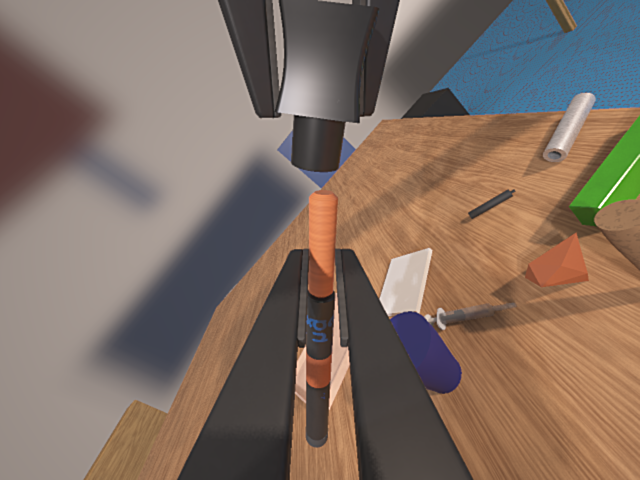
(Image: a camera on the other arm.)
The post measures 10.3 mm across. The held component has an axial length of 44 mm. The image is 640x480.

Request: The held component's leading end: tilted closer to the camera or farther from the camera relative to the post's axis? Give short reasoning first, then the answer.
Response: If it were straight, the held component would be seen about 81° from end-on
It's seen about 76° from end-on
Its rear end leans 81 - 76 = 5° closer to the camera, so its leading end points farther from the camera
Answer: Farther
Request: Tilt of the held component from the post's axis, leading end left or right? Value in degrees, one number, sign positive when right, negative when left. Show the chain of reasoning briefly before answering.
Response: Leading end at (314, 165)
30 mm back along its center line: (325, 68)
If it were straight, that would be at (316, 68)
The difference has a component of 8.8 px right
At about 3.19 px/mm, that's 8.8 / 3.19 = 2.8 mm
Its rear end leans asin(2.8 / 30) = 5° that way, so its leading end points left
Answer: -5
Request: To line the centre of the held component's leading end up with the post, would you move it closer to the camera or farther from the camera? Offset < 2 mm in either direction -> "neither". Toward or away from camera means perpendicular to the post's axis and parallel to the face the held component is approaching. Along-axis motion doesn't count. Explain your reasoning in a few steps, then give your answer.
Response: Leading end at (314, 165), post at (323, 192)
Gap along the axis ≈ 8.1 mm
Pushed straight on, it lands at (314, 187)
Its miss has a component of 4.7 px farther from the camera
Scale that way ≈ 0.69 px/mm
Offset = 4.7 / 0.69 = 6.8 mm
Answer: Closer
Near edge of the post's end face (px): (323, 195)
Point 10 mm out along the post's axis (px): (324, 163)
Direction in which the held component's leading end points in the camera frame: [-0.11, 0.87, 0.49]
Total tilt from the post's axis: 7 deg
